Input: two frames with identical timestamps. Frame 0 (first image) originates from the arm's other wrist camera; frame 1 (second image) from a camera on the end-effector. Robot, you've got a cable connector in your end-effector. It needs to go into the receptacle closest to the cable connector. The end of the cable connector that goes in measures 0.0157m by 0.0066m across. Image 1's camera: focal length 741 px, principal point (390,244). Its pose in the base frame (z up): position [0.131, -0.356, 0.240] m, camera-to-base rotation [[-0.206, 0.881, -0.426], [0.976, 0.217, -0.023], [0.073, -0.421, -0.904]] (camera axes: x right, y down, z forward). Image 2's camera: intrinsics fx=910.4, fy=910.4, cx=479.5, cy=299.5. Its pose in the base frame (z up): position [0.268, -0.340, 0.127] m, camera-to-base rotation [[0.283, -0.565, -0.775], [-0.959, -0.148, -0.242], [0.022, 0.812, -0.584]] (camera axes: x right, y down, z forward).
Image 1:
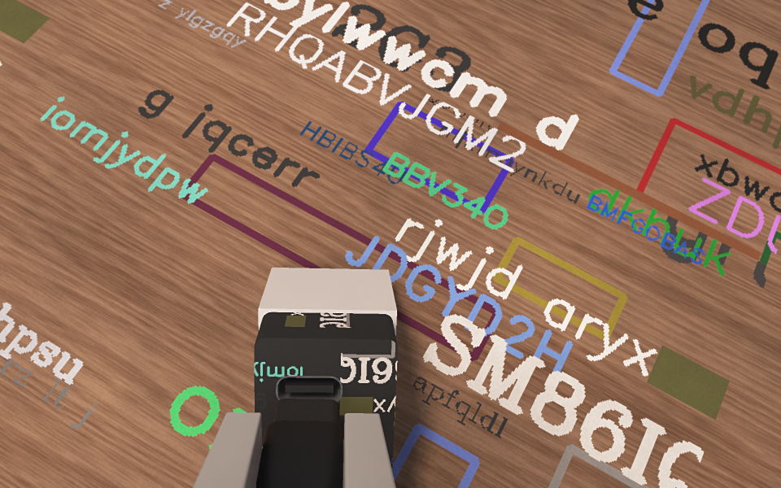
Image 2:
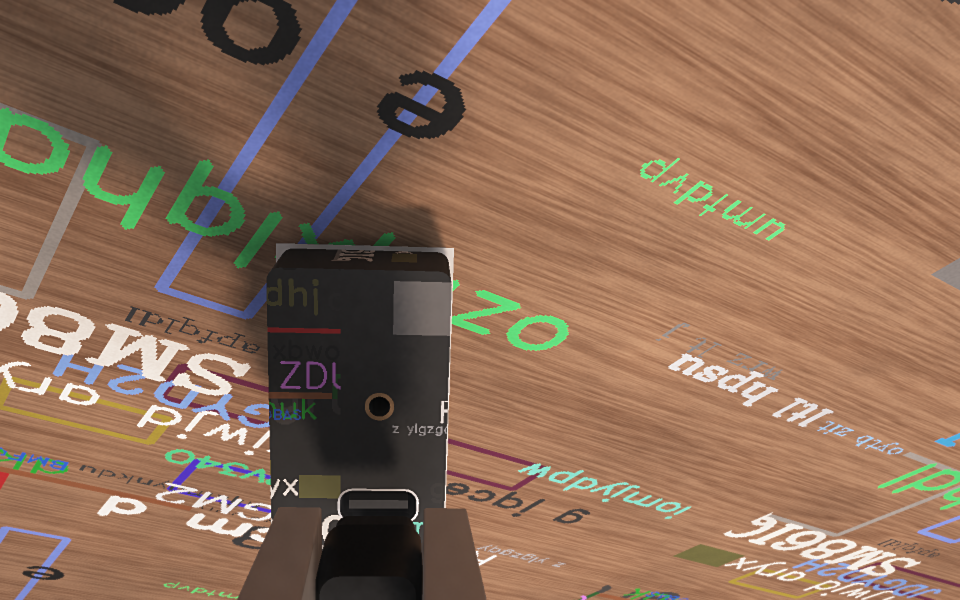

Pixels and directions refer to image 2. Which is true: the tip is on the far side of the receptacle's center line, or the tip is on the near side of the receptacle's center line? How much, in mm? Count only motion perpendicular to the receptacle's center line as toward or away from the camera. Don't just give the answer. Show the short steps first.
Image 2: tip at (375,531), receptacle at (378,506)
Image 1: tip at (307,409), receptacle at (309,390)
Let g be the gap along the axis, d the offset away from image 2's camera, and s the offset to the right in image 2
s ≈ -0.1 mm
In image 2 it looks 5.0 mm out along the axis: 0.46 g + 0.89 d = 5.0
In image 1 it looks 4.6 mm out along the axis: 0.44 g - 0.9 d = 4.6
Solving: g = 10.7 mm, d = 0.1 mm
Answer: Far side, 0.1 mm
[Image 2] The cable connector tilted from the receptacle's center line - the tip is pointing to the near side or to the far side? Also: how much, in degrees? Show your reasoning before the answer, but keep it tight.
If it were straight, the cable connector would be seen about 29° from end-on
It's seen about 20° from end-on
Its tail end leans 29 - 20 = 9° to the near side, so its tip points to the far side
Answer: Far side, 9°
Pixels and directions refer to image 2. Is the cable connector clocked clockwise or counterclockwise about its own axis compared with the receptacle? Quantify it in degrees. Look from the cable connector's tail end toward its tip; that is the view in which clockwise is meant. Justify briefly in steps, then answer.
Across its tip, its midline runs from (335,531) to (414,531)
Matched to the receptacle, that would run from (335,531) to (414,531)
So it's rolled about 0°
Answer: 0°
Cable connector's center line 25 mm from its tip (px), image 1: (300,479)
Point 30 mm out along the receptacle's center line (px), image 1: (303,450)
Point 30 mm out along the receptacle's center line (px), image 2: (370,584)
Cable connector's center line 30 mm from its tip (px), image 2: (369,594)
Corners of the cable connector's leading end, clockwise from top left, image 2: (336,515), (414,515), (413,547), (335,547)
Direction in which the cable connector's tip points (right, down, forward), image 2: [-0.08, -0.10, 0.99]
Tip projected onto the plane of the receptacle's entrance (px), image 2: (377,506)
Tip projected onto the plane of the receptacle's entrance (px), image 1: (309,390)
